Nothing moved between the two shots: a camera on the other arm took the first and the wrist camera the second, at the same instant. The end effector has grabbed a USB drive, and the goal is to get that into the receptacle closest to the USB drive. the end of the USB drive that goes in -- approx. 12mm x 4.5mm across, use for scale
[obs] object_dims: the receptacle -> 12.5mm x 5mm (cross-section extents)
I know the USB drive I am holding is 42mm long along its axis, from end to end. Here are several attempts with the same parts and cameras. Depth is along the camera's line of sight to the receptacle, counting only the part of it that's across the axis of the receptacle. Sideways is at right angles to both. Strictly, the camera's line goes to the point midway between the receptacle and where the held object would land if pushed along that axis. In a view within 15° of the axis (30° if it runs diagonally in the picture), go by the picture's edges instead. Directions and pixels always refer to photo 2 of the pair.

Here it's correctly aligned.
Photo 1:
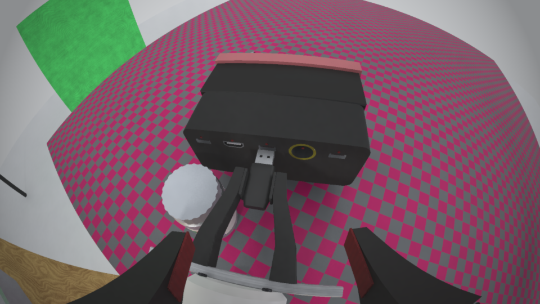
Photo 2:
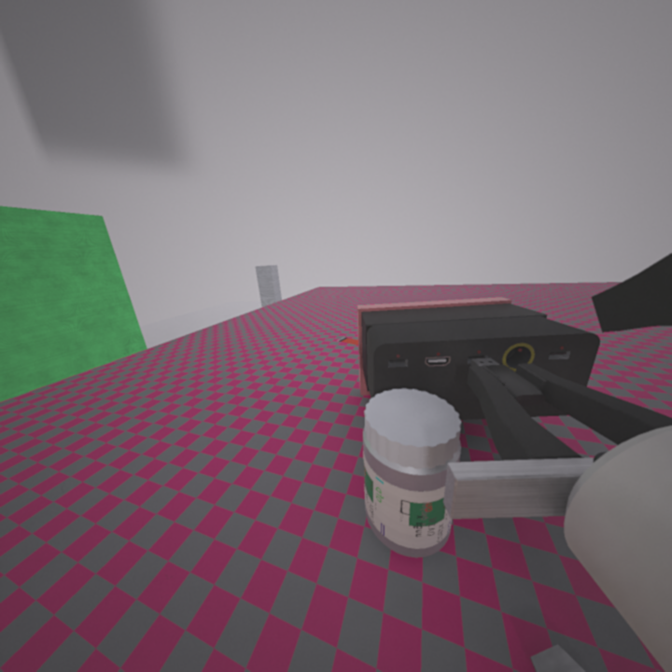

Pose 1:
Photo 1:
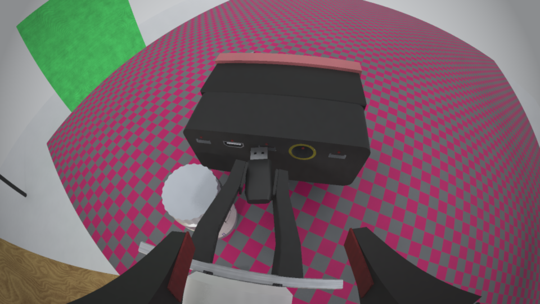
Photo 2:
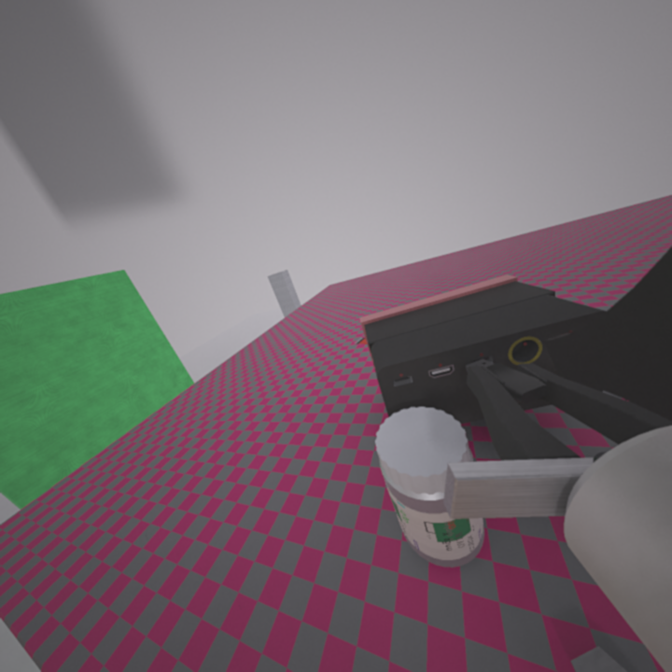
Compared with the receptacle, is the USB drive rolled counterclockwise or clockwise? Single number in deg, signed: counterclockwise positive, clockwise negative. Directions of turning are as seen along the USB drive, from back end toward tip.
1.8
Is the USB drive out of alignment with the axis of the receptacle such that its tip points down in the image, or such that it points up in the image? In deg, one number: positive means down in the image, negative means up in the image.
13.0
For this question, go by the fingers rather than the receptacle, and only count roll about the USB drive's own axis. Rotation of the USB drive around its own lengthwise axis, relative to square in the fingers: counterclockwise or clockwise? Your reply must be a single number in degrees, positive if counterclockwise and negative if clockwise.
16.6
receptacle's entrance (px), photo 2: (482, 361)
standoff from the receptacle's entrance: 1.5 mm
